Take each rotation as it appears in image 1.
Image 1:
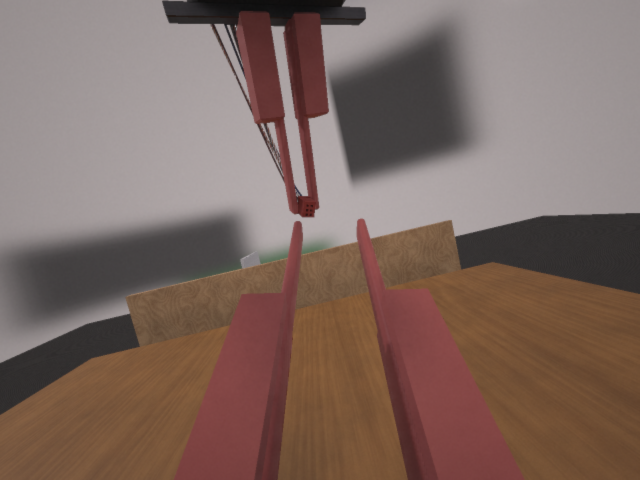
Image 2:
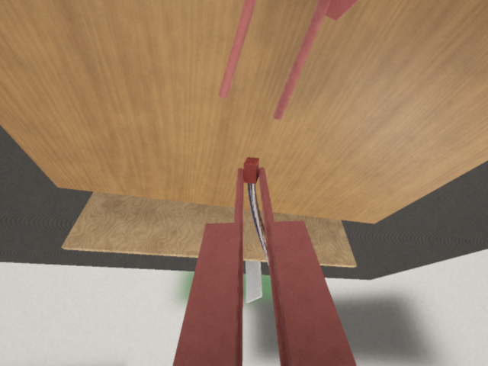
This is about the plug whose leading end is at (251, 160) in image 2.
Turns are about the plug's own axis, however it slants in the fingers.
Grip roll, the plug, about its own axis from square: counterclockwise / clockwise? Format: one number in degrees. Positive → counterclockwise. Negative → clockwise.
-14
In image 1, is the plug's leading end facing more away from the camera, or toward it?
Toward
